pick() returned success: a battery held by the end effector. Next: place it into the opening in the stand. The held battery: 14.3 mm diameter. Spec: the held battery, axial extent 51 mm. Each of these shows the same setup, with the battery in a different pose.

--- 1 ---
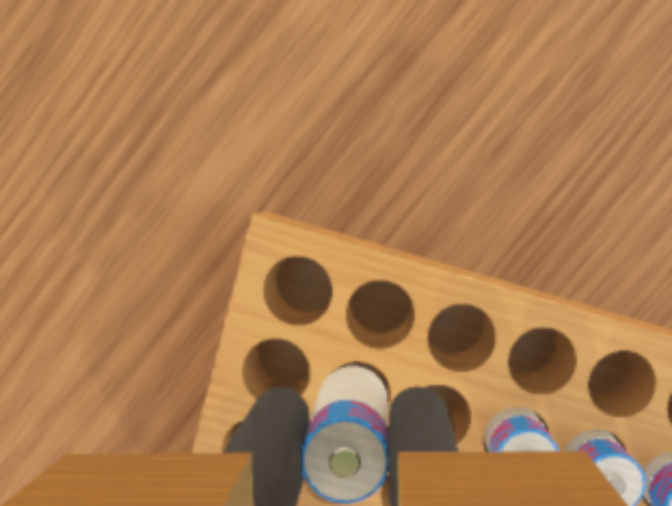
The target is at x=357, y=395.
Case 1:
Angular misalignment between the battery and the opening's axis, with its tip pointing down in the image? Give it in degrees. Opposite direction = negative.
-0.1
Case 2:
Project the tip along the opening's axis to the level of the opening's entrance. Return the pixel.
x=356, y=375
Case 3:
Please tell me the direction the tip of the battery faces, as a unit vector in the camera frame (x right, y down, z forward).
[-0.01, -0.23, 0.97]

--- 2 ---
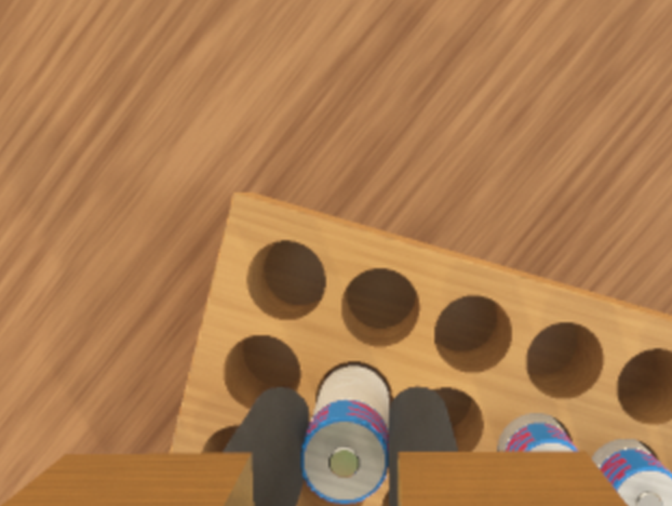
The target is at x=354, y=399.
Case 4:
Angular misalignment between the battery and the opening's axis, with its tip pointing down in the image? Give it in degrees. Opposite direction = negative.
0.0
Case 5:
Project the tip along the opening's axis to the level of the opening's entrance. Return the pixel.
x=354, y=399
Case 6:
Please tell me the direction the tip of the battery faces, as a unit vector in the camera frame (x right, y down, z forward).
[0.00, -0.23, 0.97]

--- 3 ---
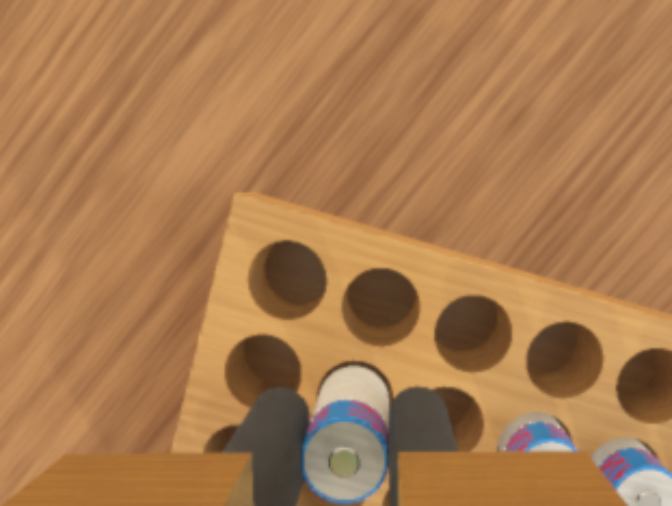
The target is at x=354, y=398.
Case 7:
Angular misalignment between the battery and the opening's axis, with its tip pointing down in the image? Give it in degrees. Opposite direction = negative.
0.2
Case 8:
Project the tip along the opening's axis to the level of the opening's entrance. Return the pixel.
x=354, y=398
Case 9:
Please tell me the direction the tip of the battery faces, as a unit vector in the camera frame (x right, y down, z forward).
[0.00, -0.23, 0.97]

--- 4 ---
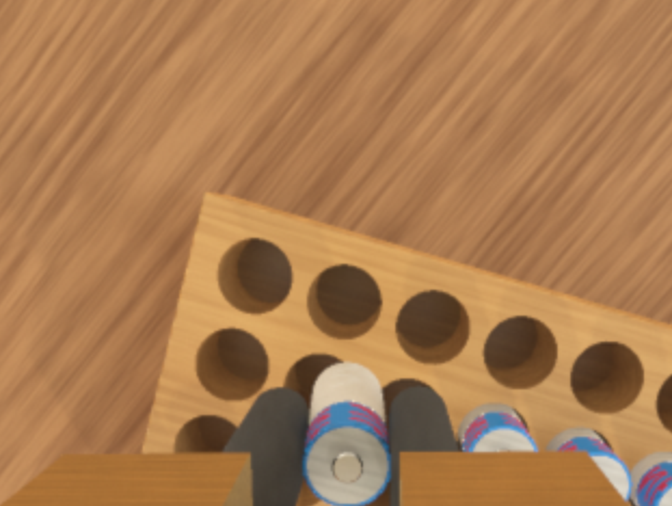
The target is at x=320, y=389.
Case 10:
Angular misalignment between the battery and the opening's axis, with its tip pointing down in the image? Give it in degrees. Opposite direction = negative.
-2.8
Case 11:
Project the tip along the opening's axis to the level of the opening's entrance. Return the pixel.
x=349, y=386
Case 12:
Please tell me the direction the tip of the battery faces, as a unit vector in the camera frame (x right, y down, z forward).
[-0.04, -0.26, 0.97]

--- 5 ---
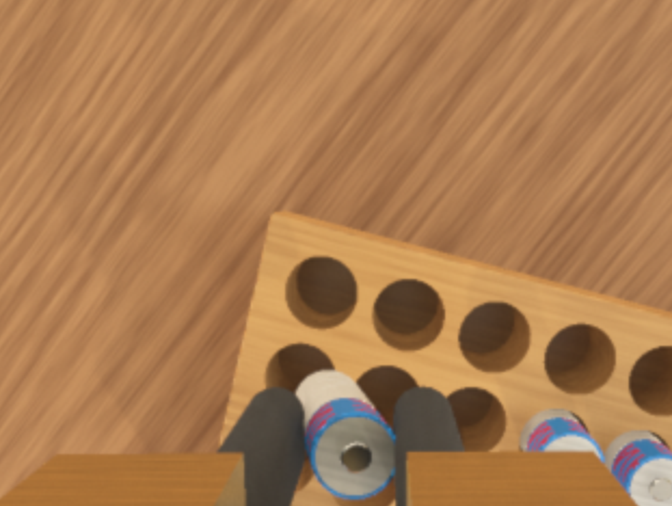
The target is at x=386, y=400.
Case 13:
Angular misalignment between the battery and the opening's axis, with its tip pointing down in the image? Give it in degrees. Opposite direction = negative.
1.7
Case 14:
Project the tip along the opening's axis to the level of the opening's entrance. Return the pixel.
x=332, y=388
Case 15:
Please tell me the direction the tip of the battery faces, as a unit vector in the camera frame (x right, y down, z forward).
[-0.14, -0.19, 0.97]

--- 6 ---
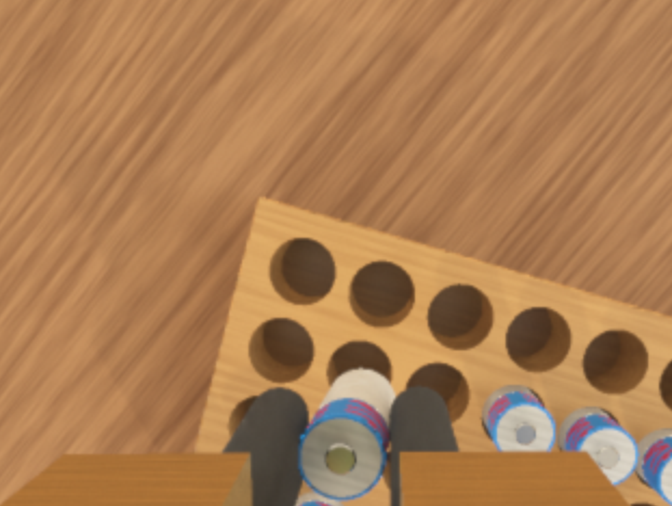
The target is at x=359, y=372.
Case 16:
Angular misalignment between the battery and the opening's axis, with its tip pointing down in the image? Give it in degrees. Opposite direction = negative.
-0.1
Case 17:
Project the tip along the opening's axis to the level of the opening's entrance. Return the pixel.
x=365, y=375
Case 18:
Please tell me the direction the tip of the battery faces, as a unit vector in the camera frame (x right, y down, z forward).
[0.04, -0.20, 0.98]

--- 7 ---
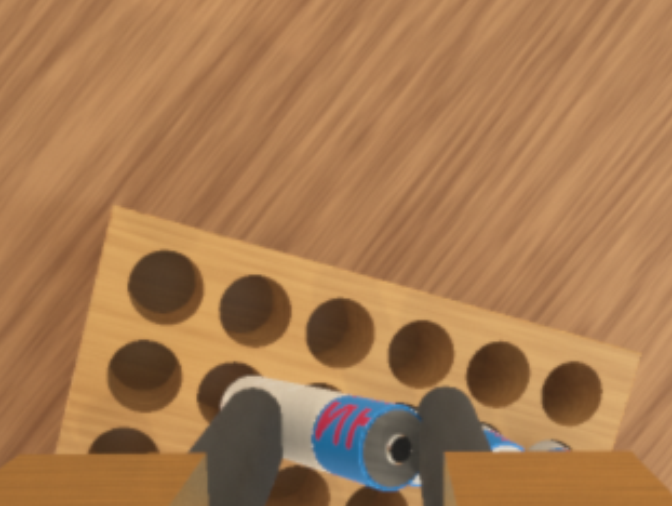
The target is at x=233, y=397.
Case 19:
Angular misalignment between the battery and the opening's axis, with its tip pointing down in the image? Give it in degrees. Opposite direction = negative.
1.6
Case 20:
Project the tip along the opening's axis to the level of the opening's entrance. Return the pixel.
x=239, y=392
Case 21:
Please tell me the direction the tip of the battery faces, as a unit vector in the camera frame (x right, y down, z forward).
[-0.58, -0.14, 0.80]
